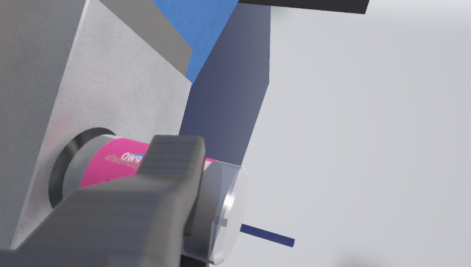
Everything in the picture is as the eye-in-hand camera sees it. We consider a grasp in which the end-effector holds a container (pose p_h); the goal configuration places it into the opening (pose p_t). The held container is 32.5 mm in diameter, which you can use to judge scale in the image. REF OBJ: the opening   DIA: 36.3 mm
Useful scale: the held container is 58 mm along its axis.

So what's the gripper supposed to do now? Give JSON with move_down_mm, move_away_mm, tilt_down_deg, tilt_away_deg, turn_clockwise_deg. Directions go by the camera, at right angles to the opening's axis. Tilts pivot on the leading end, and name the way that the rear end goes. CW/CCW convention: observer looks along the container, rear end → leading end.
{"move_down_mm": -0.2, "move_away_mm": 0.2, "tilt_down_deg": 0, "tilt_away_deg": 0, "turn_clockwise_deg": 0}

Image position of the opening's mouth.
(91, 173)

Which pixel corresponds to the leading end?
(95, 174)

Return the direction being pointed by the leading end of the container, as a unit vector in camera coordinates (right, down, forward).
[-0.95, -0.20, 0.24]

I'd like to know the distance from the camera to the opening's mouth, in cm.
12.0 cm

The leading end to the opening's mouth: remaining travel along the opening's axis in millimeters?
2 mm

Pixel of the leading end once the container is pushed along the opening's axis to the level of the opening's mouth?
(91, 173)
